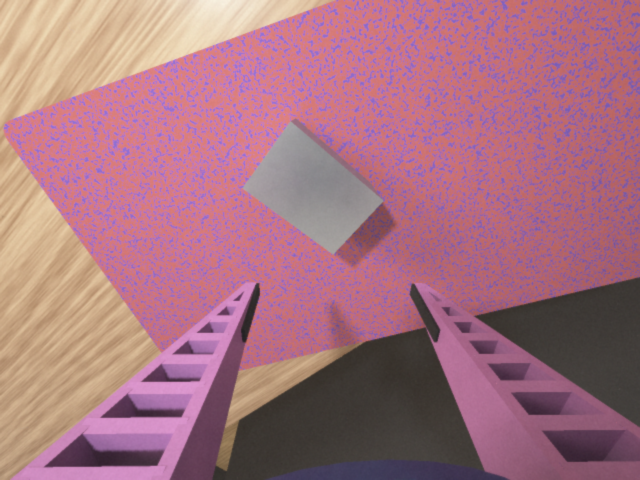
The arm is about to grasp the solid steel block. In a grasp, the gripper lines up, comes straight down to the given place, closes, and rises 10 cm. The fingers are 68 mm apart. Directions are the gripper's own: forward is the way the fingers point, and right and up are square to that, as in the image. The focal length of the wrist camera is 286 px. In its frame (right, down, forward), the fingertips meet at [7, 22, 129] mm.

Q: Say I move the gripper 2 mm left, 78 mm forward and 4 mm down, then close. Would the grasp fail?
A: Yes.

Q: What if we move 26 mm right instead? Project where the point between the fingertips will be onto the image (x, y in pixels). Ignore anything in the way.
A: [393, 288]

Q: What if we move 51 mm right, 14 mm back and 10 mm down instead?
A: [454, 327]

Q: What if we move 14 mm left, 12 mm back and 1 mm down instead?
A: [304, 308]

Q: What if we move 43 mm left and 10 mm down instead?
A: [242, 306]

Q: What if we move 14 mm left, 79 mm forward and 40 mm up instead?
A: [308, 165]

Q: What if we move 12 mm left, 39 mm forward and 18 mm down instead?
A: [309, 275]

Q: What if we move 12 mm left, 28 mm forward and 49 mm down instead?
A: [309, 329]

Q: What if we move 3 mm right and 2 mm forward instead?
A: [342, 285]
